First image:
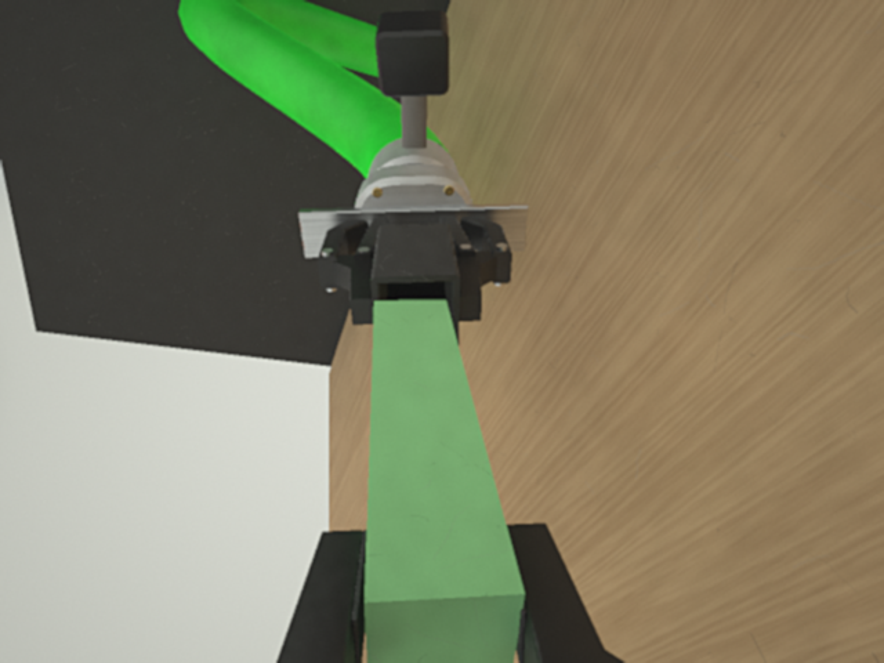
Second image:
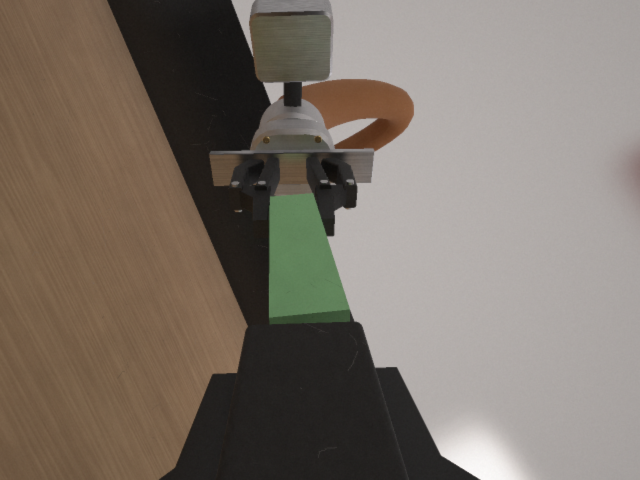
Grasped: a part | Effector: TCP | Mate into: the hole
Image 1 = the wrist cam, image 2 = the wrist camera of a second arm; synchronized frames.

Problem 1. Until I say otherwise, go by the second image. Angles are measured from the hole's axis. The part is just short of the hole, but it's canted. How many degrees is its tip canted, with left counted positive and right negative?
-3°
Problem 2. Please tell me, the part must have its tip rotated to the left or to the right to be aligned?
To the left.
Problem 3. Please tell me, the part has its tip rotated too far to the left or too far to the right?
Too far to the right.
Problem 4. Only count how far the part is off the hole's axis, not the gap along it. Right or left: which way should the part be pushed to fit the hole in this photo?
It should be pushed to the left.
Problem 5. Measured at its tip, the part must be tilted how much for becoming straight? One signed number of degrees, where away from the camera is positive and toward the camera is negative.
-5°
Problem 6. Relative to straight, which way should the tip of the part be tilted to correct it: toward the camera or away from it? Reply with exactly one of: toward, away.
toward
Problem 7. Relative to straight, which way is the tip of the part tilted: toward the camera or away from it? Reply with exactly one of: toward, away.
away
